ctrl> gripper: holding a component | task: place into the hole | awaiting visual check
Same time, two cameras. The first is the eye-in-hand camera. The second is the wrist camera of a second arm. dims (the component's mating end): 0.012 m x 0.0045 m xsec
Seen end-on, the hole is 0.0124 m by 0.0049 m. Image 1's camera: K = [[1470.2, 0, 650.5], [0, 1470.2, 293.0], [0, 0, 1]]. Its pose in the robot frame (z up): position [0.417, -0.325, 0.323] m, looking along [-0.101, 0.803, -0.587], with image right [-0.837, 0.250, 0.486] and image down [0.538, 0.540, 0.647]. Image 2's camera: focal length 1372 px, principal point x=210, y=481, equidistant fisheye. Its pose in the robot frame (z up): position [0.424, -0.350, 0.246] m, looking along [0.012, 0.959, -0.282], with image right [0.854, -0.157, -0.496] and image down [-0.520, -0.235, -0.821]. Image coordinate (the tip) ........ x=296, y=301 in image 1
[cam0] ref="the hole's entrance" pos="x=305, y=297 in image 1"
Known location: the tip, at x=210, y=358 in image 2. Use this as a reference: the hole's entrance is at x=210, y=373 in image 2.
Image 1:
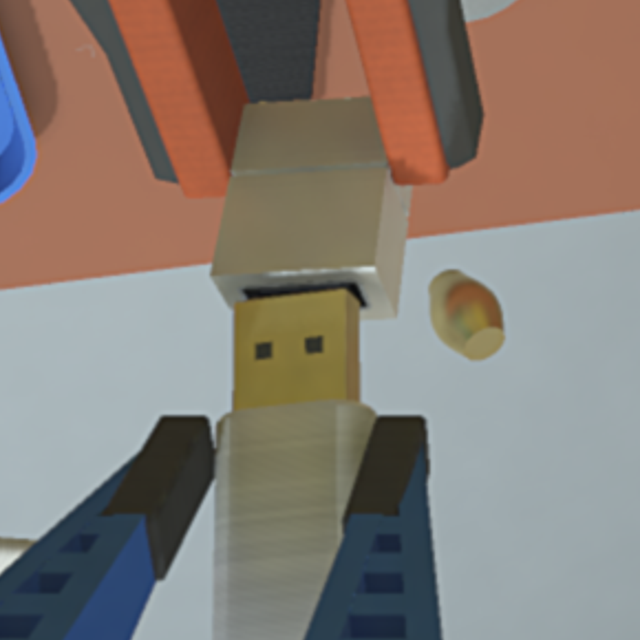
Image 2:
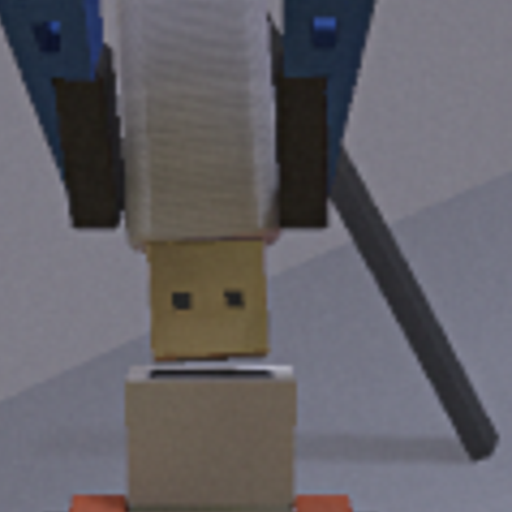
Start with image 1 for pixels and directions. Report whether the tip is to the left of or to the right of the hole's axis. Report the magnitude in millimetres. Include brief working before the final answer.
Tip at x=296, y=301, hole at x=305, y=297
Gap along the axis ≈ 1.9 mm
Pushed straight in, it lands at x=299, y=286
Its miss has a component of 7.8 px to the left
Scale that way ≈ 9.83 px/mm
Offset = 7.8 / 9.83 = 0.8 mm
Final answer: Left, 0.8 mm
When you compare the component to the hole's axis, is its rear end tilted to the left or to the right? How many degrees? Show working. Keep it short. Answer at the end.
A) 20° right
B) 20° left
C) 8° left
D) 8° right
Tip at x=296, y=301
30 mm back along its center line: x=297, y=594
If it were straight, that would be at x=252, y=573
The difference has a component of 48.0 px to the right
At about 10.88 px/mm, that's 48.0 / 10.88 = 4.4 mm
Its rear end leans asin(4.4 / 30) = 8° that way, so its tip points to the left
Final answer: D
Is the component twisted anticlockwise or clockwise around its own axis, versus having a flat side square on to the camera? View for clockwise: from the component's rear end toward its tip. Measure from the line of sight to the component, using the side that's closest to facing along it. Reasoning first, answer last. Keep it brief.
Across its tip, its midline runs from x=241, y=307 to x=353, y=294
Square to the camera, that would run from x=236, y=301 to x=356, y=301
So it's rolled about 20° anticlockwise
Final answer: Anticlockwise
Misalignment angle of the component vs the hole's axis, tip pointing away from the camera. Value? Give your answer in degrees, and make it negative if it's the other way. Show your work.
If it were straight, the component would be seen about 57° from end-on
It's seen about 71° from end-on
Its rear end leans 71 - 57 = 14° further from the camera, so its tip points nearer to the camera
Final answer: -14
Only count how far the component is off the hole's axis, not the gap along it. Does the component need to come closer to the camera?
No.
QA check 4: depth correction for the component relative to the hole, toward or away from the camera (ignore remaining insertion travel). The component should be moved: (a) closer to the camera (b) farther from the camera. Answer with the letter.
b
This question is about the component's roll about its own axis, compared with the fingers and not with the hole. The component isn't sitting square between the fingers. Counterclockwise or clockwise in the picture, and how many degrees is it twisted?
Counterclockwise, 7°
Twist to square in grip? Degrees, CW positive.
+7°
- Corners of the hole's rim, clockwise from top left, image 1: x=240, y=288, x=356, y=281, x=368, y=307, x=255, y=313
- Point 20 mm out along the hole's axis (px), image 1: x=278, y=468
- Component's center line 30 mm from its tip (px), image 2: x=195, y=80
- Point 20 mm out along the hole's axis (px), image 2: x=210, y=181
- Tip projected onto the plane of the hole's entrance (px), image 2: x=210, y=376
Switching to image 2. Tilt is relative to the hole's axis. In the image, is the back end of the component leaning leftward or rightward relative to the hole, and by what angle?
Leftward, 3°
